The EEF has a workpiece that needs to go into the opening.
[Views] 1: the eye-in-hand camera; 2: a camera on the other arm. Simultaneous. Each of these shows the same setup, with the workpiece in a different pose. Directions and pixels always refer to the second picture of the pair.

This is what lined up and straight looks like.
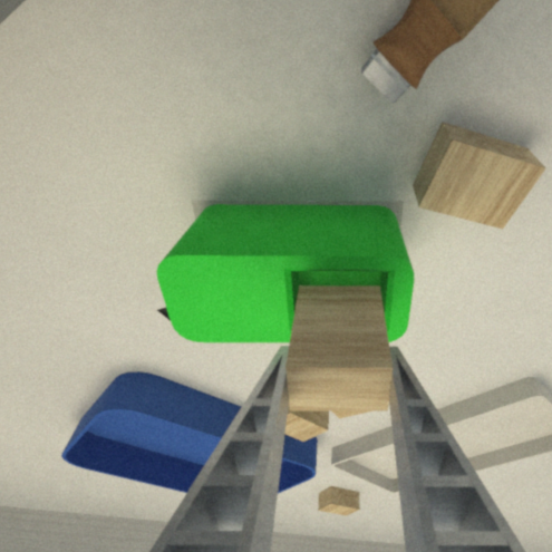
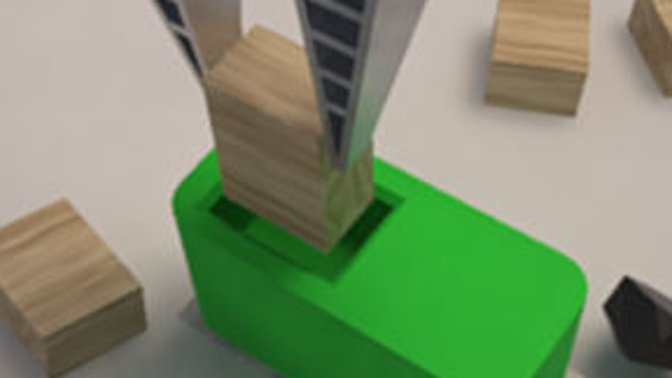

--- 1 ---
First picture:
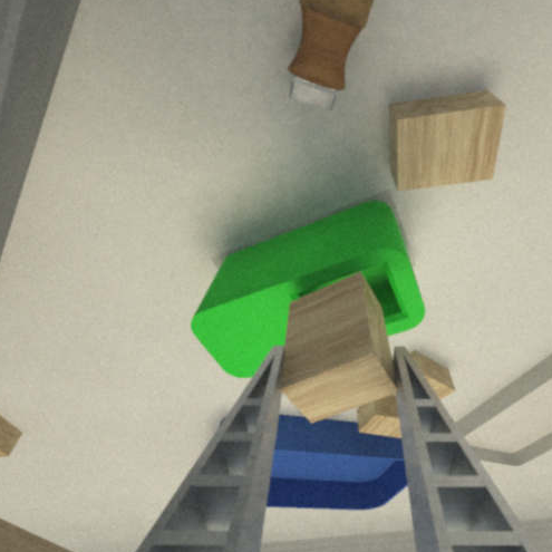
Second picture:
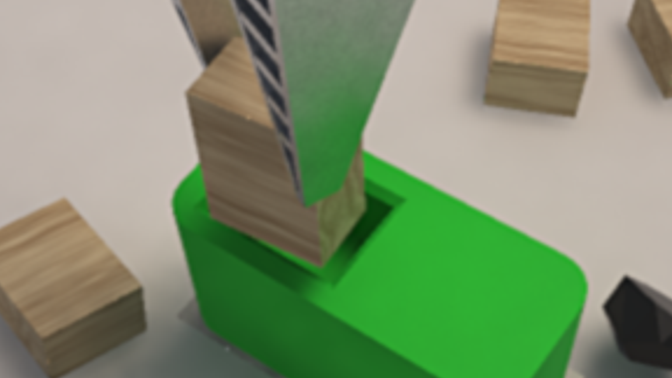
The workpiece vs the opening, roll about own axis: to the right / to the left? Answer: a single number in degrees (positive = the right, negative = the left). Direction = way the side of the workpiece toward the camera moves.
+5
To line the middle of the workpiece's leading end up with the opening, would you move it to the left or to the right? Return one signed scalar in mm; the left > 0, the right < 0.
-2.8
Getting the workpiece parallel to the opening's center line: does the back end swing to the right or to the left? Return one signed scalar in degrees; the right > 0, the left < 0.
0
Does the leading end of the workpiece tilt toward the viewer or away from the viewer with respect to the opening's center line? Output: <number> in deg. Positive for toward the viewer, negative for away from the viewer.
+3
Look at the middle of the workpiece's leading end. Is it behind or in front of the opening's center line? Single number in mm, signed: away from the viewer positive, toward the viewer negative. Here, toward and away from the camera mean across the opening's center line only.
-7.2

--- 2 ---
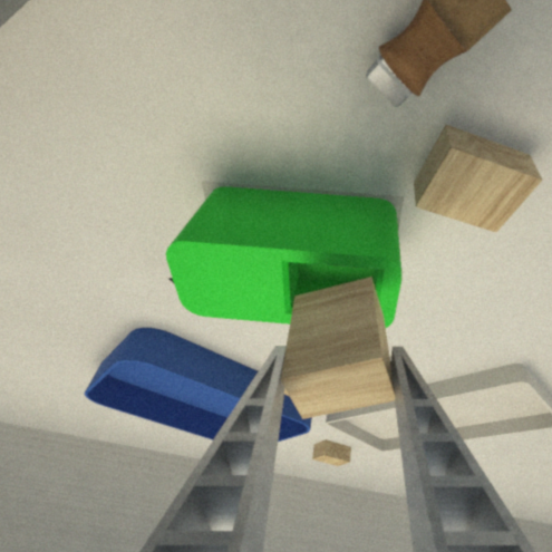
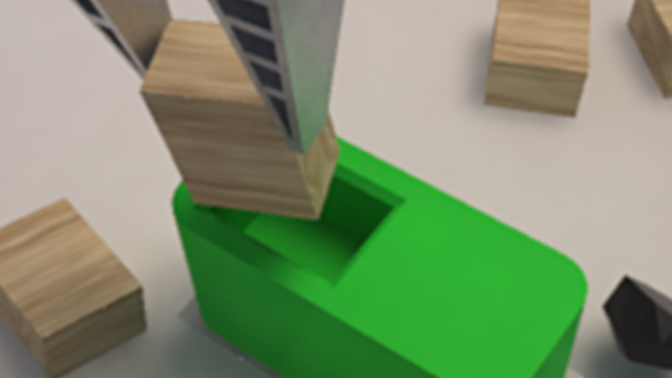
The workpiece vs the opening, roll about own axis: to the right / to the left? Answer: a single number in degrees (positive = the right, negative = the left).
+20
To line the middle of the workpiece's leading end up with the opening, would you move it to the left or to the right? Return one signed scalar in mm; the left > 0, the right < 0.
-6.2
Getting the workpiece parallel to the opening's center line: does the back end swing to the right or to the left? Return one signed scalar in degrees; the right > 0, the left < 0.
+7
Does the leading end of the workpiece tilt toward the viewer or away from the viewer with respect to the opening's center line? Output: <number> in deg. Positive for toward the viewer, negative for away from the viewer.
-2
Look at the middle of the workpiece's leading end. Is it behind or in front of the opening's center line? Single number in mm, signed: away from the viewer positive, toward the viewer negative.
-0.8
